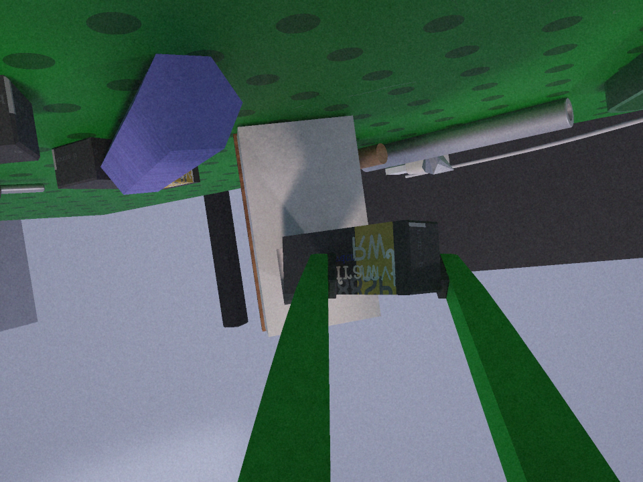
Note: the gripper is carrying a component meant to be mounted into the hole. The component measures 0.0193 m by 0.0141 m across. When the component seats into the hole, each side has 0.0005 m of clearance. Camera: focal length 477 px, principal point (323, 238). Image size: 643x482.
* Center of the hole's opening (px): (300, 273)
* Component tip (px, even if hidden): (298, 264)
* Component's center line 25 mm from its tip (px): (348, 261)
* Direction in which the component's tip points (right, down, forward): [-0.66, 0.08, 0.74]
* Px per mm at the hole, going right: 2.7
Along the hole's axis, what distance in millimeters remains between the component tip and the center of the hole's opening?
Unclear from nearly end-on: about 0 to 11 mm. A side view would settle it.
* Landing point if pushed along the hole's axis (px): (295, 263)
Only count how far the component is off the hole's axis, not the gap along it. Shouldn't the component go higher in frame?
No
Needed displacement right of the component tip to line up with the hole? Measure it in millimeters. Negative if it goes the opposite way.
+1.8
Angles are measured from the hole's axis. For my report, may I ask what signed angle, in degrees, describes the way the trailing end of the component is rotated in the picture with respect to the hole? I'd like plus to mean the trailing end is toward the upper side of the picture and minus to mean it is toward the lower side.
+4.9°
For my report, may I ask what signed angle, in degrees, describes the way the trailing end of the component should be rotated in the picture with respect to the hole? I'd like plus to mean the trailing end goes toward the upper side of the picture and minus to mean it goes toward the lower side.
-4.9°
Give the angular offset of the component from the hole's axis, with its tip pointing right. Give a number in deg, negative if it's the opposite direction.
-30.5
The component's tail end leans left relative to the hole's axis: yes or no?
No
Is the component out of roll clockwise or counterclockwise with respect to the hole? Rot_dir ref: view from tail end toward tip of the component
Clockwise
